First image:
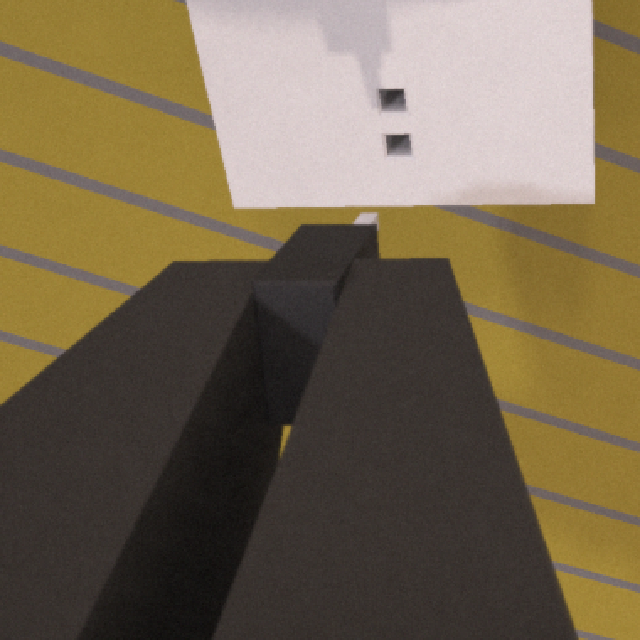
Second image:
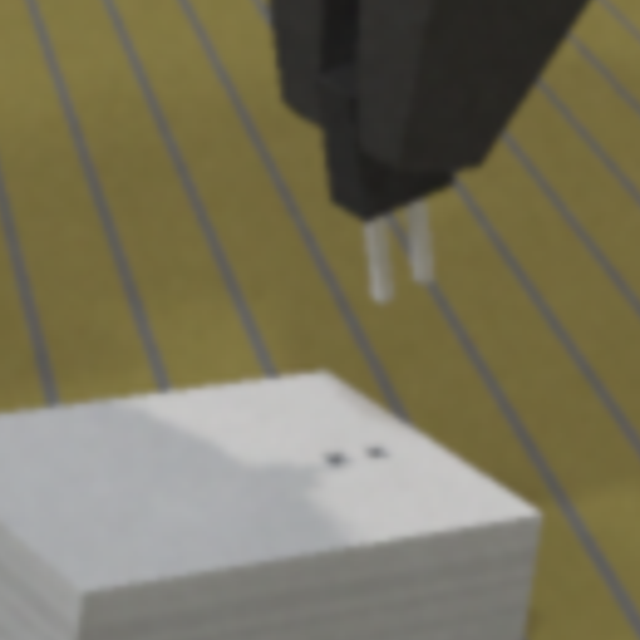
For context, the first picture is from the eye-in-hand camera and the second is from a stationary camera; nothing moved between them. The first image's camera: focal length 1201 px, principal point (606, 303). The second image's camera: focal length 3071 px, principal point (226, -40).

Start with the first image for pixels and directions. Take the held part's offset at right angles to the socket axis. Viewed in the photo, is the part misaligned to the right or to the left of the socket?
Right

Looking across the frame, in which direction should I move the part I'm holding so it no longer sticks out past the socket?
To the left.

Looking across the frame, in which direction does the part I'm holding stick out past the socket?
To the right.

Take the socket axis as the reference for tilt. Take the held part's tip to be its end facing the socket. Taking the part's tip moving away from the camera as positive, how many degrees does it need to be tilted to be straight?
-16°

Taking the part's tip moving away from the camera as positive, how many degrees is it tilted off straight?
16°

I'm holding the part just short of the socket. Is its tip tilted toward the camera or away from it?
Away from the camera.

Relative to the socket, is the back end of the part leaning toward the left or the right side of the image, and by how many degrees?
Toward the left side, 7 degrees

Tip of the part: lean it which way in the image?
Left

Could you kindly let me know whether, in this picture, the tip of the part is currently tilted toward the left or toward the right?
The tip is tilted toward the right.

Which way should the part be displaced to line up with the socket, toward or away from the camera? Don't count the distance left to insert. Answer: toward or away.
toward

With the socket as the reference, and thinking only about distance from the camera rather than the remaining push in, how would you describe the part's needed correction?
Closer to the camera

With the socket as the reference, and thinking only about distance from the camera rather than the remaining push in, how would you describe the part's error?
Further from the camera than the target
